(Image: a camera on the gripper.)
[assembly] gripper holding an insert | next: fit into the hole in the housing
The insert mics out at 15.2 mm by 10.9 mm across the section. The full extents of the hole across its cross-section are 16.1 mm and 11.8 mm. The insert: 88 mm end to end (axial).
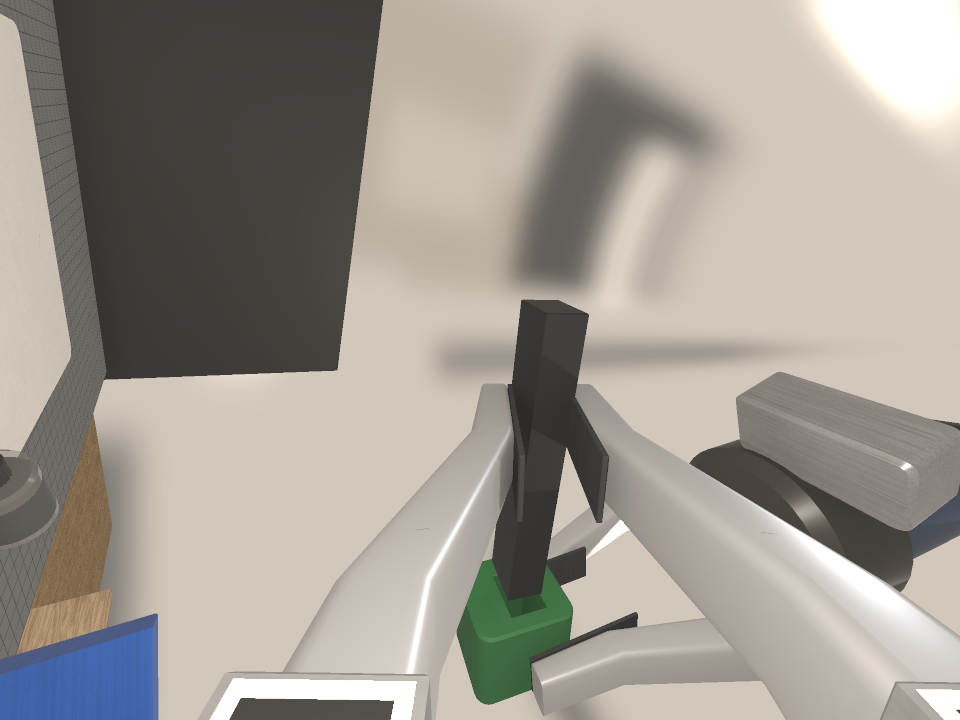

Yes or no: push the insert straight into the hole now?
No. Swing the insert's rear end 3° left, pivoting on its tip. Twist it 2° counterclockwise, as seen from its rear end. Move the insert 1 mm right and 1 mm farther from the camera. Then guide it straight in.
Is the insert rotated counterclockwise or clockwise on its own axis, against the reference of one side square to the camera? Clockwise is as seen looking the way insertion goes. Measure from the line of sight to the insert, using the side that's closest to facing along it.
counterclockwise
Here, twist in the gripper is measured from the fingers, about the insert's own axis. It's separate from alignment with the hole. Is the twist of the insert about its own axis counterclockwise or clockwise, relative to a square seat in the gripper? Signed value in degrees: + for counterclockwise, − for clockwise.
+17
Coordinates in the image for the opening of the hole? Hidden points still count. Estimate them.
[518, 590]
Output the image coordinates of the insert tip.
[515, 577]
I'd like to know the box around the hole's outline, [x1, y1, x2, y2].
[493, 567, 546, 617]
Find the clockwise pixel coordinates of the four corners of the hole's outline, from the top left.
[493, 575], [525, 567], [546, 606], [512, 617]
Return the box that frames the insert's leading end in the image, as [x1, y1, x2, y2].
[491, 555, 541, 601]
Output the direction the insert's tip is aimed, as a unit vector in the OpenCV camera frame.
[-0.08, 0.94, 0.33]
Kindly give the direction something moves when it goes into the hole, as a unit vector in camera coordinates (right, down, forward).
[-0.02, 0.95, 0.30]
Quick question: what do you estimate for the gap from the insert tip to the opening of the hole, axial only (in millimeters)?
6 mm
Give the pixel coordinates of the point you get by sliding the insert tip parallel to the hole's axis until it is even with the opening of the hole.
[514, 592]
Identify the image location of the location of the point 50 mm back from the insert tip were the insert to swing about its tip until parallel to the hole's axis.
[524, 436]
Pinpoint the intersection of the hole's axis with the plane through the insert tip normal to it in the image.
[519, 575]
